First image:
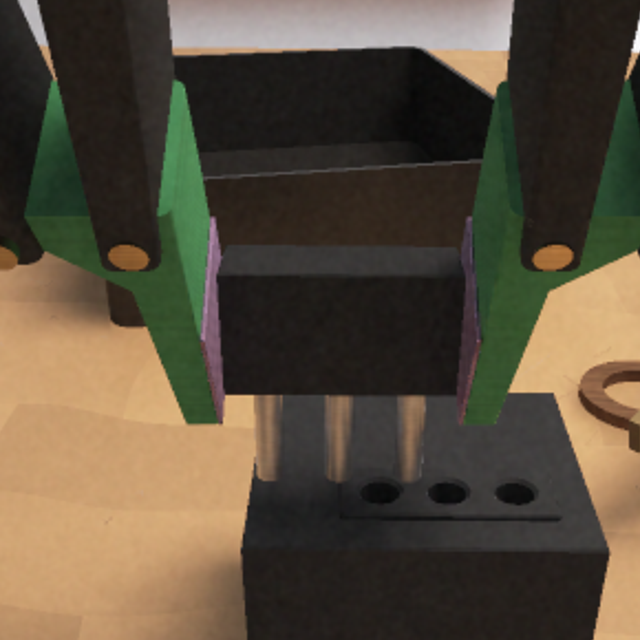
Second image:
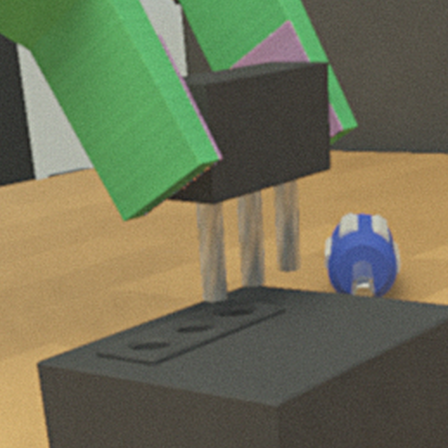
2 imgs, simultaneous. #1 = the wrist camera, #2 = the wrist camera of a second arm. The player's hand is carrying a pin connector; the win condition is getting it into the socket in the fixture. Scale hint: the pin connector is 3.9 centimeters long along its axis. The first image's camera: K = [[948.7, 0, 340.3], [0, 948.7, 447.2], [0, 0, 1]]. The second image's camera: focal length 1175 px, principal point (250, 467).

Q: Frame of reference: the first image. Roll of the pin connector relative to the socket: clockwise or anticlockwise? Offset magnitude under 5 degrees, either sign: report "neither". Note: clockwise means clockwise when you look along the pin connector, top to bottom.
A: neither

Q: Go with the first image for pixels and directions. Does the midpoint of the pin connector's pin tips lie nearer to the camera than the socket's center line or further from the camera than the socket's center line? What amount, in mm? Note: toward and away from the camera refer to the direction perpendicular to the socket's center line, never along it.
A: 1.7 mm nearer

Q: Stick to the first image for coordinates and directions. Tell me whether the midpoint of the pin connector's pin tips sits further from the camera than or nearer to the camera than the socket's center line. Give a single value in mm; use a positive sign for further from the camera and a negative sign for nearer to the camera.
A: -1.7

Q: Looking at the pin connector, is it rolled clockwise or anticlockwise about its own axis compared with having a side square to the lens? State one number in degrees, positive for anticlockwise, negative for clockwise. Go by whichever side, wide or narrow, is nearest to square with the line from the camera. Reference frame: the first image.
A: 0

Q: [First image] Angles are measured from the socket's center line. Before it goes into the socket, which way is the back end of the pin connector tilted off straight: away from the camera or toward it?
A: The back end is tilted 2° away from the camera.
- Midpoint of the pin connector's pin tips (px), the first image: (339, 474)
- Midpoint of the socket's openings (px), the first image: (447, 490)
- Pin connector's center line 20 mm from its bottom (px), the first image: (340, 372)
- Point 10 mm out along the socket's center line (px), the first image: (450, 443)
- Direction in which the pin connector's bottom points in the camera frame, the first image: [-0.01, 0.86, 0.52]
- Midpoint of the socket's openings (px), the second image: (194, 326)
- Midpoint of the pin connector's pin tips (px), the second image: (253, 283)
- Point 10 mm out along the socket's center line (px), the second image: (189, 272)
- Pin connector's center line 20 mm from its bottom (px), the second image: (247, 179)
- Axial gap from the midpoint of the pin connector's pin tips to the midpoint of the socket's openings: 3.7 mm
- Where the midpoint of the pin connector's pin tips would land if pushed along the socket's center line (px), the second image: (255, 301)
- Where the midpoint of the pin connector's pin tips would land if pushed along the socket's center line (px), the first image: (339, 491)

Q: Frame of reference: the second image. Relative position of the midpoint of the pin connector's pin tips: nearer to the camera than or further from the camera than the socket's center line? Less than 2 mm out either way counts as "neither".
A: Further

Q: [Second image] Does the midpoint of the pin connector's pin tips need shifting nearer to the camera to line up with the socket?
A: Yes
